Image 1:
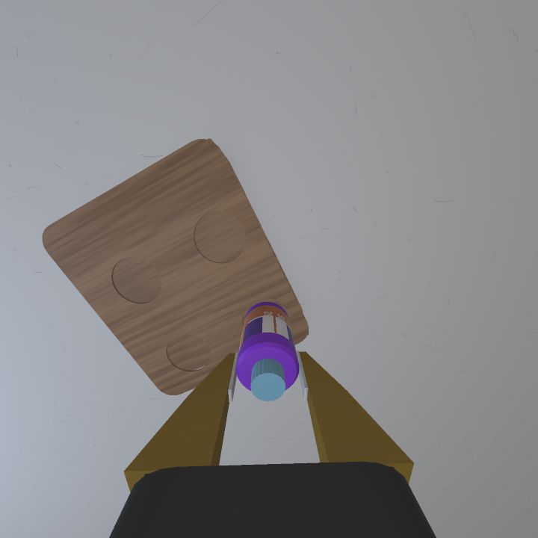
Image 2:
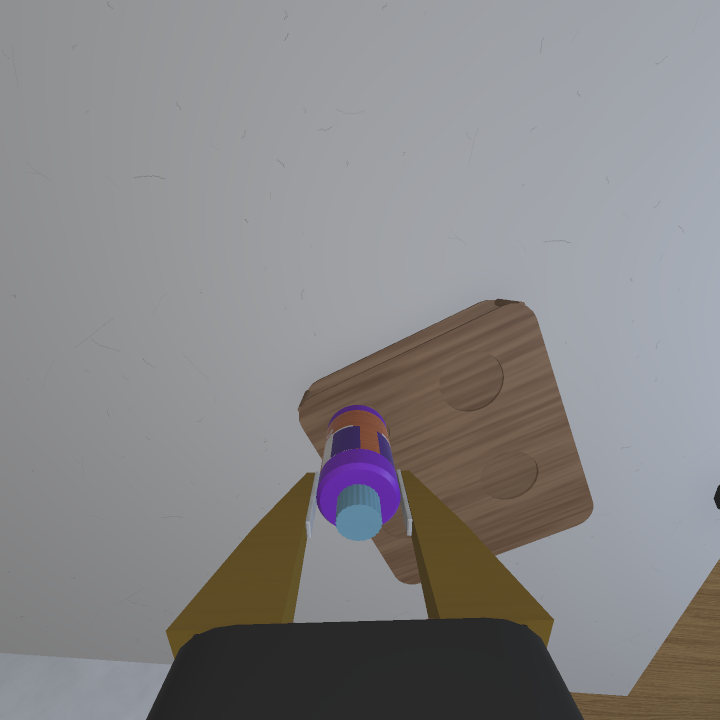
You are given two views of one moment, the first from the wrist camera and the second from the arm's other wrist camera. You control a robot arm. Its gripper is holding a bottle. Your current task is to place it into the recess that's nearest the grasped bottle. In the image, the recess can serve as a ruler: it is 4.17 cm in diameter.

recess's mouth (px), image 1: x=265, y=318
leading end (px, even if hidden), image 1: x=266, y=320
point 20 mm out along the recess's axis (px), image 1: x=265, y=330
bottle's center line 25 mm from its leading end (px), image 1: x=267, y=336
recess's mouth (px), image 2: x=359, y=432
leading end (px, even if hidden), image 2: x=357, y=430
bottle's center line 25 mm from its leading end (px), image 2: x=357, y=451
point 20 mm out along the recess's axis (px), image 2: x=359, y=449
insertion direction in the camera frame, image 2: [-0.01, -0.29, 0.96]
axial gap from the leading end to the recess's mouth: 0 mm
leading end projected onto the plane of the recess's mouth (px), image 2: x=357, y=429
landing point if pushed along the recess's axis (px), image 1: x=266, y=320
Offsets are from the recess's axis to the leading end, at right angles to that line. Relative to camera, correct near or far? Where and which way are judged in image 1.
Near
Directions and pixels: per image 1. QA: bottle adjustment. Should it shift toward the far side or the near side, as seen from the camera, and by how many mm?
Near side, 2 mm
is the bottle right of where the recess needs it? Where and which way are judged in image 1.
yes
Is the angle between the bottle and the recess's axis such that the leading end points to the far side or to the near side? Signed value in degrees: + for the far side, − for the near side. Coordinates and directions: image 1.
1
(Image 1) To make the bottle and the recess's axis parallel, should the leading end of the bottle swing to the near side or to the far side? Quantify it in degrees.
1 degree to the near side
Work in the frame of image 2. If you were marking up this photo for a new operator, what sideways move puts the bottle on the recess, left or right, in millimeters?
Right, 1 mm
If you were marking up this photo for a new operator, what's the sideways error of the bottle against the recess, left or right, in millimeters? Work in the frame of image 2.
Left, 1 mm
